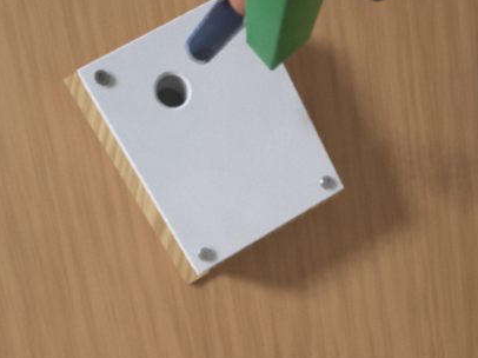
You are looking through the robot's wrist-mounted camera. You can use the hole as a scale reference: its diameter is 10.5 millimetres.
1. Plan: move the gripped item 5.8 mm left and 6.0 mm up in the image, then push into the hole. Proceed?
No. That move goes the wrong way. Swing the gripped item's top 10° left, pivoting on its leading end. Move the gripped item 5.8 mm left and 6.0 mm down in the image. Then push it straight in.
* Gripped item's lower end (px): (199, 49)
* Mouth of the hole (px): (172, 90)
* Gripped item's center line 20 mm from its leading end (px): (222, 23)
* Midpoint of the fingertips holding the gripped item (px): (246, 3)
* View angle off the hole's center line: 13°
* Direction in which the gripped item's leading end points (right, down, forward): [-0.37, -0.10, 0.92]
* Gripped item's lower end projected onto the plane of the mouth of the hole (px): (190, 72)
